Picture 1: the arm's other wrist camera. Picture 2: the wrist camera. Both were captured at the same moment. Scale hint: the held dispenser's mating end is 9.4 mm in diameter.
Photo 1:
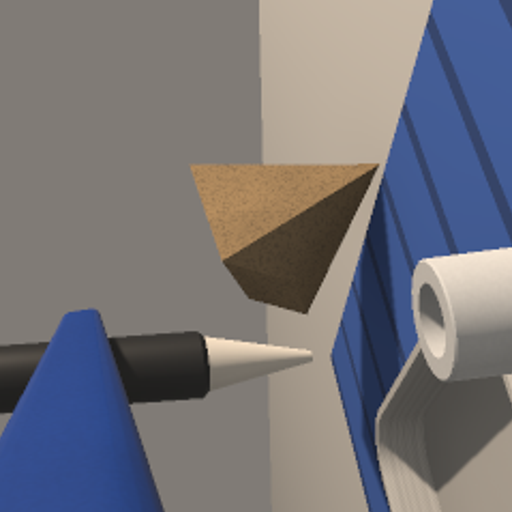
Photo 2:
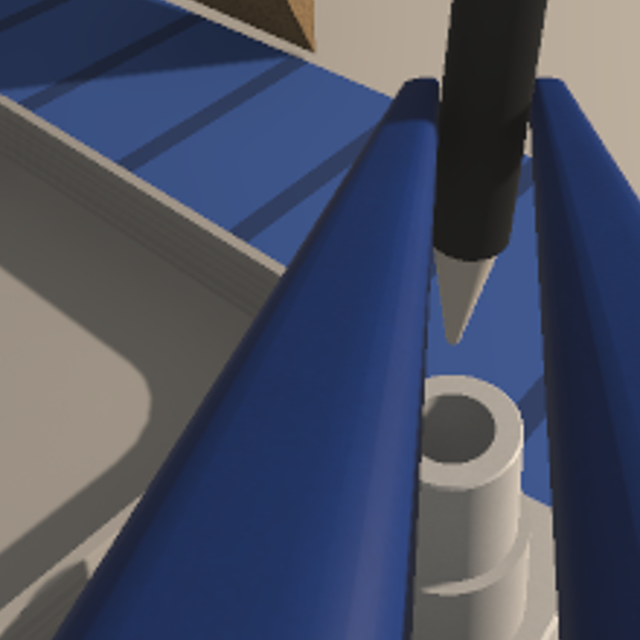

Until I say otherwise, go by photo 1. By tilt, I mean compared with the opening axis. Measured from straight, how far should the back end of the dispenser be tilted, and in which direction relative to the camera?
4°, away from the camera

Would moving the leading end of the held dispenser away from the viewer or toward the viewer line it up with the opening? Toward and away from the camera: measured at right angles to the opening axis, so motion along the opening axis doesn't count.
away

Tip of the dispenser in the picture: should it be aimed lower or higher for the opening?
higher
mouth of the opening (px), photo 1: x=431, y=320
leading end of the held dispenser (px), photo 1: x=311, y=356
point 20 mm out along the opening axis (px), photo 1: x=319, y=334
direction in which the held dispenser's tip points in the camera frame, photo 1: [1.00, -0.07, 0.02]
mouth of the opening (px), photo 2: x=451, y=427
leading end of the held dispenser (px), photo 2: x=452, y=339
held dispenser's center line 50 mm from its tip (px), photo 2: x=494, y=35
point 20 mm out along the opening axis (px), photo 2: x=455, y=325
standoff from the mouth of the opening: 23 mm
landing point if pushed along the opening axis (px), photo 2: x=449, y=459
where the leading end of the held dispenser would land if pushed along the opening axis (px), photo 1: x=443, y=339
